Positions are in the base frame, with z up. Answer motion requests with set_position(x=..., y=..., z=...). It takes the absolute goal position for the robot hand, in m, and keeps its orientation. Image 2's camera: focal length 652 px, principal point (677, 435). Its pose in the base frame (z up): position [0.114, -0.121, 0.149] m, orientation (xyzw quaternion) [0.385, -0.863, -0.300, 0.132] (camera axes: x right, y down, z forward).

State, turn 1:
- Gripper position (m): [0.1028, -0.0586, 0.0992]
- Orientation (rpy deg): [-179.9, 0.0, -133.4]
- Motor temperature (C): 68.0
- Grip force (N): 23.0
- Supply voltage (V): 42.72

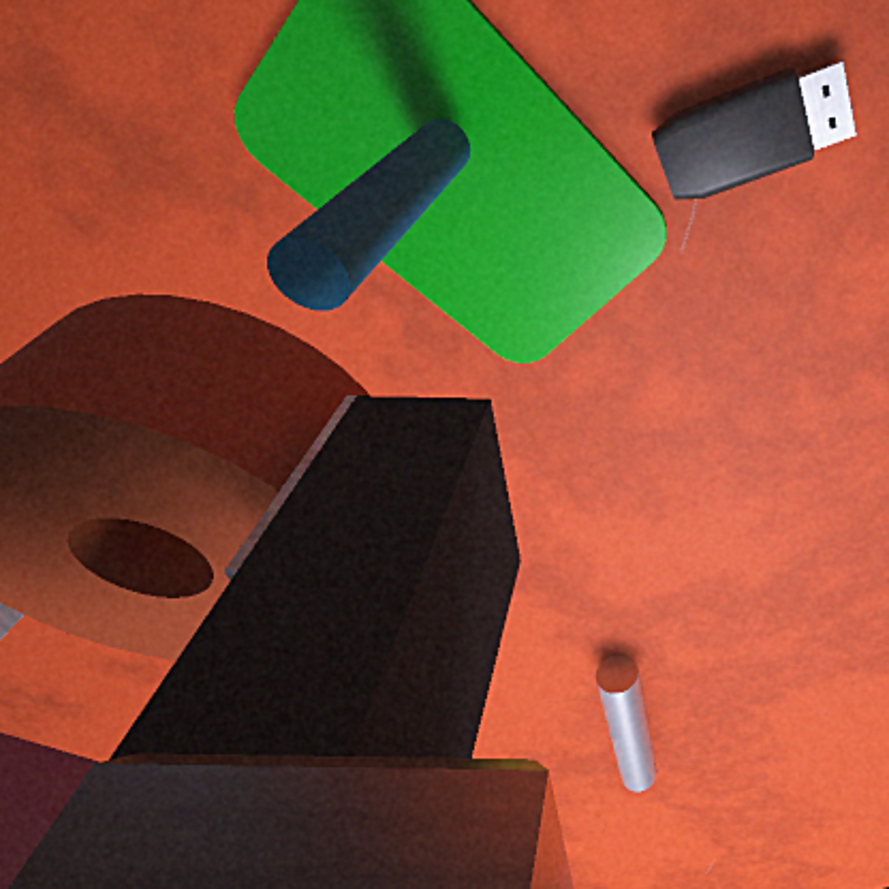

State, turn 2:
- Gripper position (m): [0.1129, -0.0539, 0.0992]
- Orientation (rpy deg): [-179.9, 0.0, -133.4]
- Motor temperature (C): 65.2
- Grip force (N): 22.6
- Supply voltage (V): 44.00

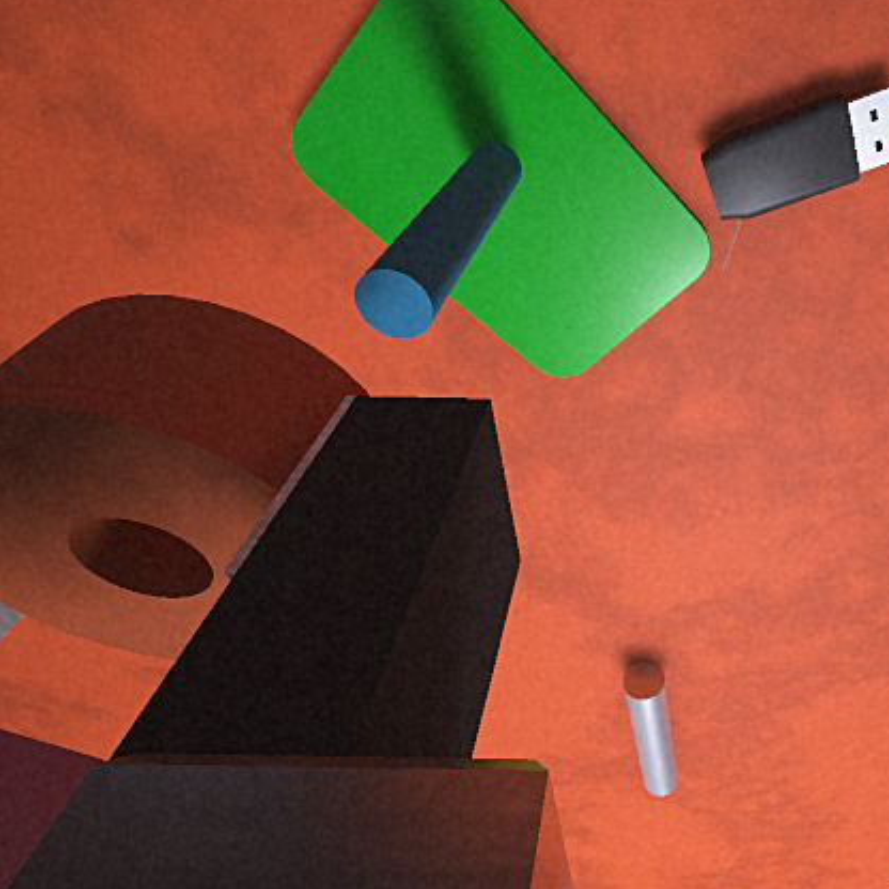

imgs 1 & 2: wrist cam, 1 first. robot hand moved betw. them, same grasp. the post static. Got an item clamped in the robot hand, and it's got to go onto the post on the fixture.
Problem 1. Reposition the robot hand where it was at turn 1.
set_position(x=0.1028, y=-0.0586, z=0.0992)
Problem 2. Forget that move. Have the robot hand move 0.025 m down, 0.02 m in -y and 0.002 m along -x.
set_position(x=0.1109, y=-0.0739, z=0.0742)
